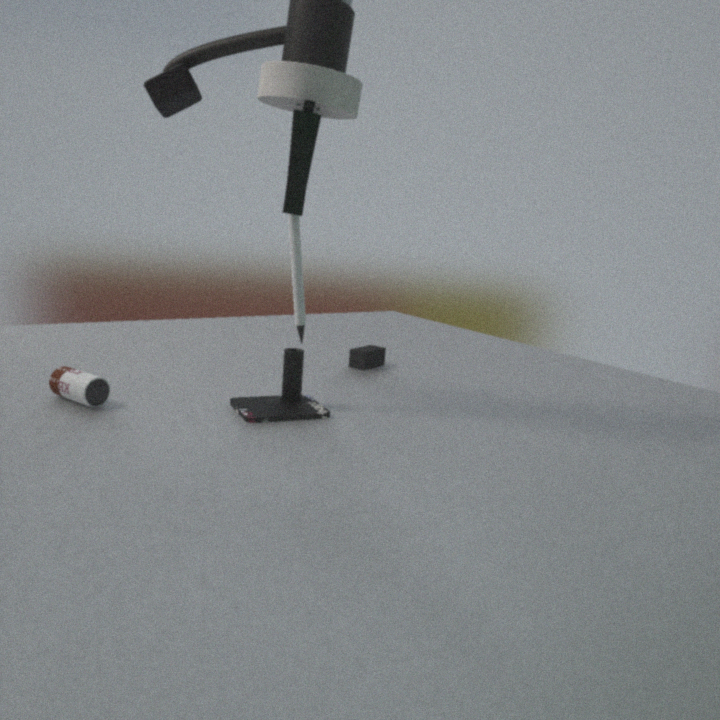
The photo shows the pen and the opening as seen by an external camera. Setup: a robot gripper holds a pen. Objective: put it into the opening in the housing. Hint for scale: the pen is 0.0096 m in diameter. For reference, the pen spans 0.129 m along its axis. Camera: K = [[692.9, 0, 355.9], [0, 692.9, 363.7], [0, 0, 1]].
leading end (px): (301, 343)
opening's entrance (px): (294, 350)
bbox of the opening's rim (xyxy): [288, 348, 299, 351]
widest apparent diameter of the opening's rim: 11 px
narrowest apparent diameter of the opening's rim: 2 px
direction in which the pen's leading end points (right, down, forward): [0.04, 0.97, 0.24]
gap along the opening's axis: 5 mm
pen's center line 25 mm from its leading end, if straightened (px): (303, 316)
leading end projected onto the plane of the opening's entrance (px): (301, 349)
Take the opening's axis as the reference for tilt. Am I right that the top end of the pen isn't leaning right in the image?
Yes
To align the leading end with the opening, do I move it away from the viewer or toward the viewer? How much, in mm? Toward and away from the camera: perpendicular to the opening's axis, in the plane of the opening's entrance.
Unclear from this view: probably between 14 mm toward and 4 mm away. I'd look again from closer, or from another side.
